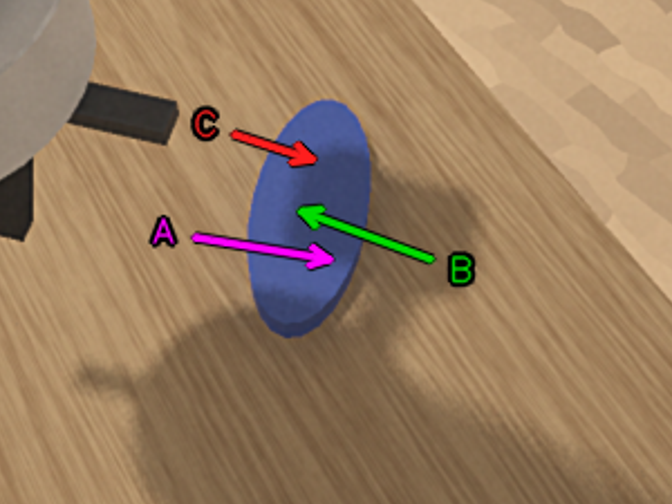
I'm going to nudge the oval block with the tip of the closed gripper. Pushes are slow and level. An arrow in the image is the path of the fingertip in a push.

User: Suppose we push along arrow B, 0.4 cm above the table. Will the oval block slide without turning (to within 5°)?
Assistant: Yes
